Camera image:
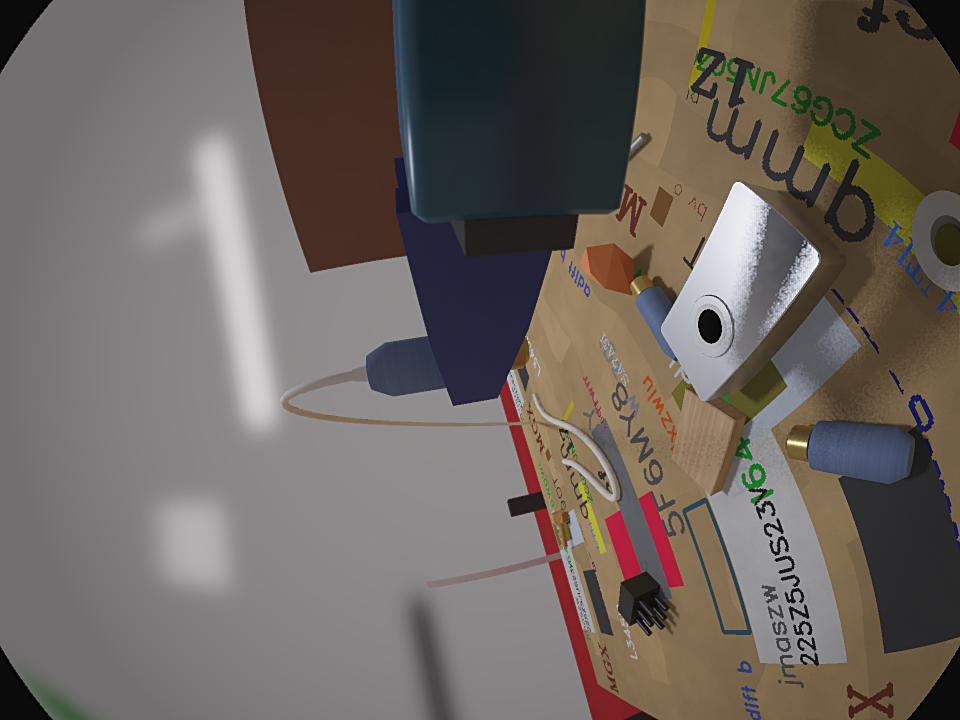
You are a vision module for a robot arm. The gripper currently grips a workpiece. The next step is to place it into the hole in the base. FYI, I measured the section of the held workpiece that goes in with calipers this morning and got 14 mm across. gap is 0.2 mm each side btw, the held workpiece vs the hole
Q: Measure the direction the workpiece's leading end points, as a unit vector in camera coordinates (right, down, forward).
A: [0.98, -0.16, 0.15]
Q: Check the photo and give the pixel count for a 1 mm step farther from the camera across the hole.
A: 1.7
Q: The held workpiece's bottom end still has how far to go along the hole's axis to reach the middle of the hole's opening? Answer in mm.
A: 77.1 mm
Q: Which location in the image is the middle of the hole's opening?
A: (709, 326)
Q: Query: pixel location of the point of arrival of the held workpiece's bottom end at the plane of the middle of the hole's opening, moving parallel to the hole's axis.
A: (684, 323)
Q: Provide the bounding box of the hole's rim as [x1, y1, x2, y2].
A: [698, 309, 722, 343]
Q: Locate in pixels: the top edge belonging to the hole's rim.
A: (706, 309)
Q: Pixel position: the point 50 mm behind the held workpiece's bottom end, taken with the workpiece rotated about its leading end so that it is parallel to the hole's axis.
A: (386, 370)
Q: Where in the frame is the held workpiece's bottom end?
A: (525, 348)
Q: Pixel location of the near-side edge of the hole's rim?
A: (721, 324)
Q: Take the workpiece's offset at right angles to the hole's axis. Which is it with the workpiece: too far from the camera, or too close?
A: Too far from the camera, 16.0 mm.
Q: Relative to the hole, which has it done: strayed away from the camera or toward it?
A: away
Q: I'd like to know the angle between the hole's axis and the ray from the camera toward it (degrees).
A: 43°
